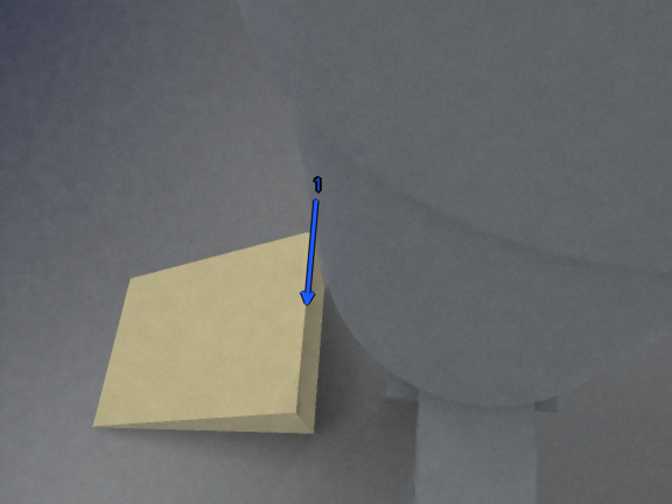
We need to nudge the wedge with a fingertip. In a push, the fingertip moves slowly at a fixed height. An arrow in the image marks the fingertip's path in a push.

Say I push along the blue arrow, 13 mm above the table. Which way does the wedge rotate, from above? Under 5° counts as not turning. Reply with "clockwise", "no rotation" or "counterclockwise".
clockwise
